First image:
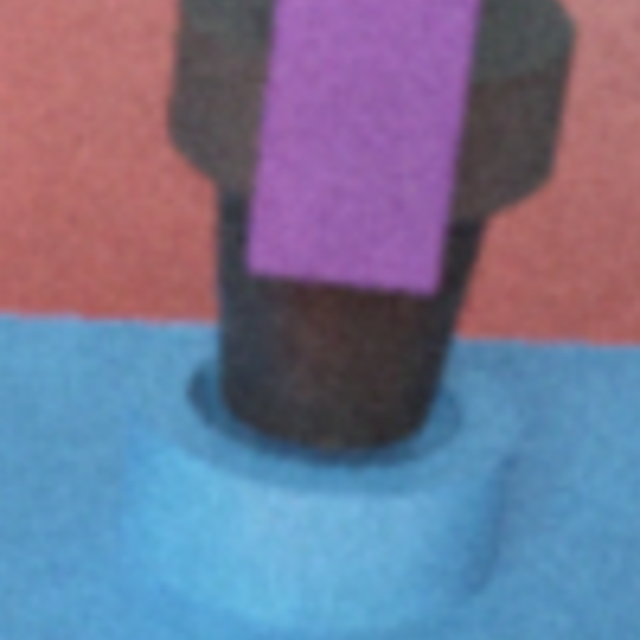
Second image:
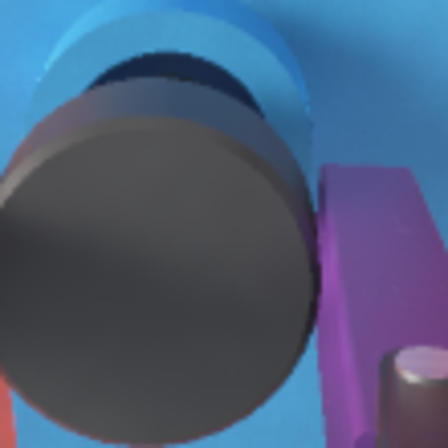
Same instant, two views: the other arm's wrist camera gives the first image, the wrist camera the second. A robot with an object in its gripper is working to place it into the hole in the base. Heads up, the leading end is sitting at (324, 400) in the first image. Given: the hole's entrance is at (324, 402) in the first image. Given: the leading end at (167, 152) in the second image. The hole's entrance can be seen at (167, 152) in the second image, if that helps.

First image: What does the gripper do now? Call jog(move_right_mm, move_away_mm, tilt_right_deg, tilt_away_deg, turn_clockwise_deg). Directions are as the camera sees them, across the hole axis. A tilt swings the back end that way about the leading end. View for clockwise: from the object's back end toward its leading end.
jog(0.0, 0.0, 0, 0, 0)
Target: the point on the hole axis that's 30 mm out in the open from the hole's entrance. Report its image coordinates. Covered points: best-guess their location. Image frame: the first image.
(368, 75)
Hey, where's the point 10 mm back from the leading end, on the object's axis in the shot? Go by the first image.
(338, 295)
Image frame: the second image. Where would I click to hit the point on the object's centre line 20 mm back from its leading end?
(156, 219)
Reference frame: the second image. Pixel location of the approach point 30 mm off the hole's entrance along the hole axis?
(150, 258)
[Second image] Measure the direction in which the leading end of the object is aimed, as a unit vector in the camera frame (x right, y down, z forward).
[-0.03, -0.16, 0.99]
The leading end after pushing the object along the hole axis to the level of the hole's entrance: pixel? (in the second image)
(167, 152)
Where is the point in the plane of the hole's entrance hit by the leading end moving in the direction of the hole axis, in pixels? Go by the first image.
(324, 402)
